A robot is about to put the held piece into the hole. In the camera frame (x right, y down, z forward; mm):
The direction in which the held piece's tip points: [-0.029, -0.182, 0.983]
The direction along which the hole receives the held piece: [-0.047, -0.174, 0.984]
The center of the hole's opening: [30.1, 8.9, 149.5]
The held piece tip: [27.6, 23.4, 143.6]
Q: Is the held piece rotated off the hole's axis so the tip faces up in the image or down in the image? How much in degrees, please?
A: Up, 0.5 degrees
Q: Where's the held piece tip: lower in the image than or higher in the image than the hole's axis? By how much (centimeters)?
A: Lower, 1.32 cm
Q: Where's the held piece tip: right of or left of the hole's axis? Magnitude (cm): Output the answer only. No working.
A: Left, 0.29 cm
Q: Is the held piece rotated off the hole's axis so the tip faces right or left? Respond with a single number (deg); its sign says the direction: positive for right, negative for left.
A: 1.0
